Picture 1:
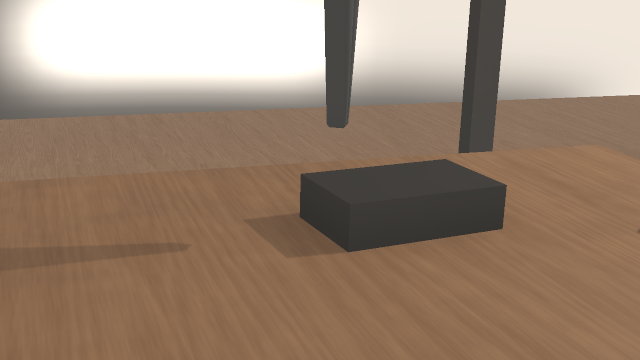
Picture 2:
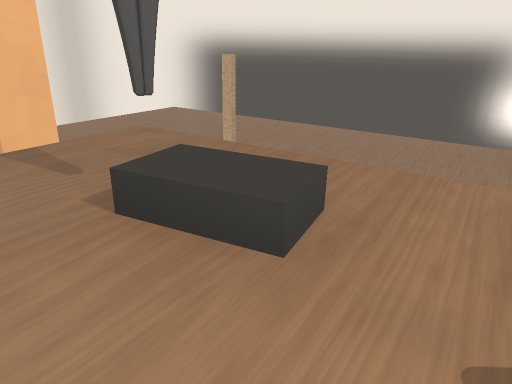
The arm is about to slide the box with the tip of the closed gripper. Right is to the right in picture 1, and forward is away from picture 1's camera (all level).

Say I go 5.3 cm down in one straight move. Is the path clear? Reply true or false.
false
